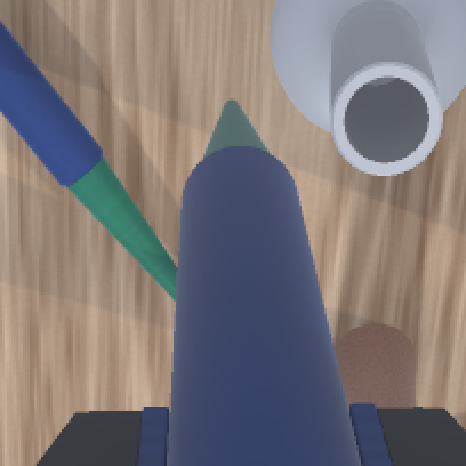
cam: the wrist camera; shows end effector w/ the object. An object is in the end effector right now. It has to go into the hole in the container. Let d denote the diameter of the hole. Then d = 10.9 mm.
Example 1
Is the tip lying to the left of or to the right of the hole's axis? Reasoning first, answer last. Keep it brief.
Tip at (231, 107), hole at (386, 120)
Gap along the axis ≈ 0.2 mm
Pushed straight in, it lands at (231, 107)
Its miss has a component of 155.1 px to the left
Scale that way ≈ 7.79 px/mm
Offset = 155.1 / 7.79 = 19.9 mm
=> left

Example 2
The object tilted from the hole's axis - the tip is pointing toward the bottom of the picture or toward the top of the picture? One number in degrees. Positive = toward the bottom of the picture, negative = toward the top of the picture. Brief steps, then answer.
Tip at (231, 107)
50 mm back along its center line: (240, 208)
If it were straight, that would be at (199, 222)
The difference has a component of 14.2 px toward the top of the picture
At about 10.11 px/mm, that's 14.2 / 10.11 = 1.4 mm
Its back end leans asin(1.4 / 50) = 2° that way, so its tip points toward the bottom of the picture
=> 2

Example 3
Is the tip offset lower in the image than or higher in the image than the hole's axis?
higher

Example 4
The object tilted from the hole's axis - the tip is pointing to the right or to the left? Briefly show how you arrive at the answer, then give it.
Tip at (231, 107)
50 mm back along its center line: (240, 208)
If it were straight, that would be at (199, 222)
The difference has a component of 40.4 px to the right
At about 10.21 px/mm, that's 40.4 / 10.21 = 4.0 mm
Its back end leans asin(4.0 / 50) = 5° that way, so its tip points to the left
=> left

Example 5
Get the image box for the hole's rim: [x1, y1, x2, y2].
[344, 76, 429, 162]

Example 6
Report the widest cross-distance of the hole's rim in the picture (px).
88 px

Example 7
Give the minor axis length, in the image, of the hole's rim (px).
83 px

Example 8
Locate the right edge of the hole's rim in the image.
(428, 121)

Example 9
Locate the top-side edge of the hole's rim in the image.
(389, 76)

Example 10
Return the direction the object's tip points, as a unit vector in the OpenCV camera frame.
[0.00, -0.48, 0.88]

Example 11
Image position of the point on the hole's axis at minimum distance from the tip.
(386, 120)

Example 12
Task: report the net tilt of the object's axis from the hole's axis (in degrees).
5°
